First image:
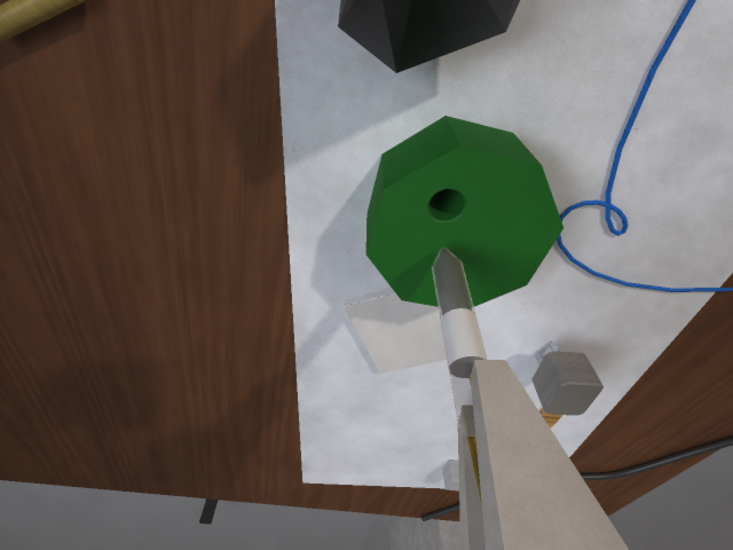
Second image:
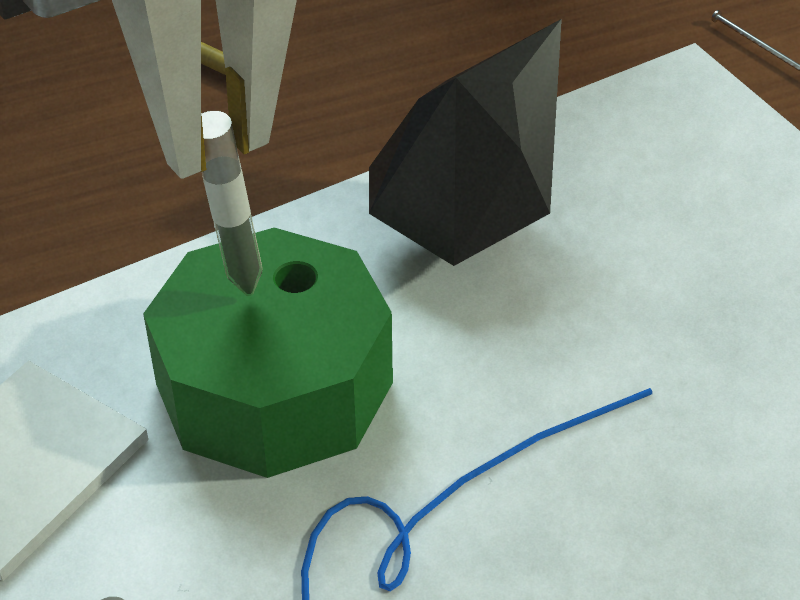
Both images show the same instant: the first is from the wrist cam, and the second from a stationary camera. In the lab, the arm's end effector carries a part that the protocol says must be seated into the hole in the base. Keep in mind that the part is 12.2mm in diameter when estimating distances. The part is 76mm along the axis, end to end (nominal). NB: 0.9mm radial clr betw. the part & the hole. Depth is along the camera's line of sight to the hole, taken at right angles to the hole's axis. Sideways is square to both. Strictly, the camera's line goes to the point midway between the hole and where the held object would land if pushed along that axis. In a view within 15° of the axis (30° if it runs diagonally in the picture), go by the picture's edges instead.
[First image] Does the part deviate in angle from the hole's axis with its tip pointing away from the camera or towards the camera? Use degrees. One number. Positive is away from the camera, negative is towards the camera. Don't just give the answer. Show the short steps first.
If it were straight, the part would be seen about 36° from end-on
It's seen about 41° from end-on
Its back end leans 41 - 36 = 5° away from the camera, so its tip points towards the camera
=> -5
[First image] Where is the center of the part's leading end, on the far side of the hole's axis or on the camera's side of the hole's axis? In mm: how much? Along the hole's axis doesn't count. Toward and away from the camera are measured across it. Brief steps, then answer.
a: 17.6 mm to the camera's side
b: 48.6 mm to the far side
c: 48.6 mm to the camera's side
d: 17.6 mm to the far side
The first image: tip at [443, 249], hole at [446, 206]
The second image: tip at [249, 292], hole at [295, 276]
Let g be the gap along the axis, d the offset away from the first image's camera, and s the offset to the right in the first image
s ≈ -6.0 mm
In the first image it looks 16.8 mm out along the axis: 0.5 g + 0.86 d + 0.03 s = 16.8
In the second image it looks -4.1 mm out along the axis: 0.71 g - 0.54 d - 0.46 s = -4.1
Solving: g = 3.7 mm, d = 17.6 mm
=> d
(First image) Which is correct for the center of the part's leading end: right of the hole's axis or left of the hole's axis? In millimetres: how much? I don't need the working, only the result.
left, 6.0 mm
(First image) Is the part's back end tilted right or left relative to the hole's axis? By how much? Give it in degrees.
left, 2°
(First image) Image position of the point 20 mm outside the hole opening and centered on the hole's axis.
[455, 233]
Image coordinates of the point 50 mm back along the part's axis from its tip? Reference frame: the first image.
[464, 348]
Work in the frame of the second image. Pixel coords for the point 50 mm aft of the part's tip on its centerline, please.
[225, 186]
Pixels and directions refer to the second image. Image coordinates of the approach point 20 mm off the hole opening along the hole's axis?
[292, 234]
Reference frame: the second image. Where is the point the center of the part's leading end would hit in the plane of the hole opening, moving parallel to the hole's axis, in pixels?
[250, 300]
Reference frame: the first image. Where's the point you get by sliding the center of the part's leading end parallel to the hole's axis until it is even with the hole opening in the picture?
[442, 245]
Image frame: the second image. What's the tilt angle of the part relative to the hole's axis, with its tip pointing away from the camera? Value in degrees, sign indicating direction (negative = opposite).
+2
